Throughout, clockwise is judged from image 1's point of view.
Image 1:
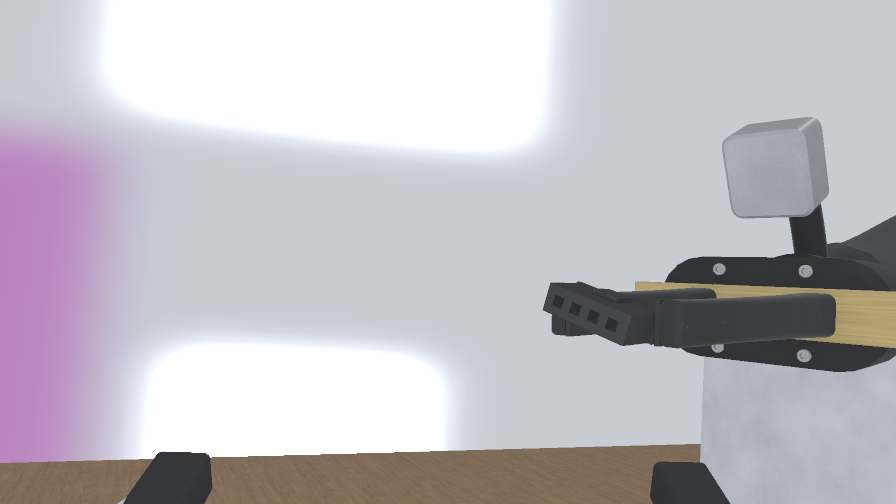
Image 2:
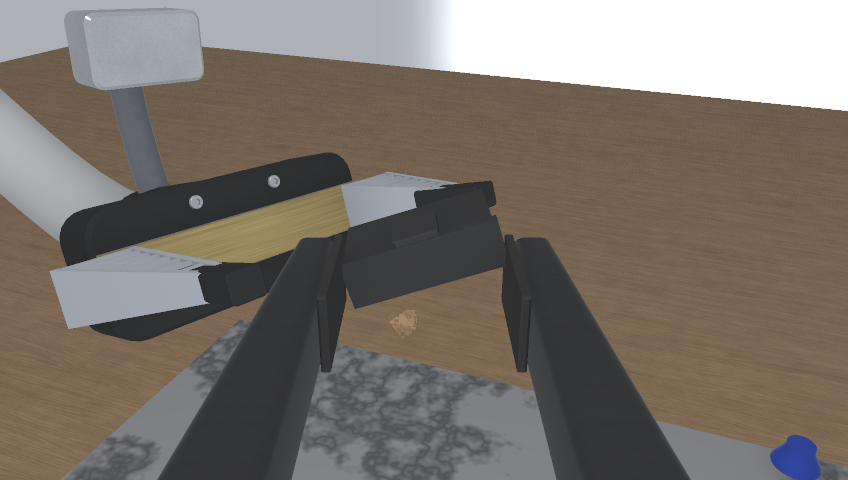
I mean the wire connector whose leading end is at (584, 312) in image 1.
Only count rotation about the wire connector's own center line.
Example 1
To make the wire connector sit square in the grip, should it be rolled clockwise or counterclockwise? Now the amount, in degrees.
17° counterclockwise
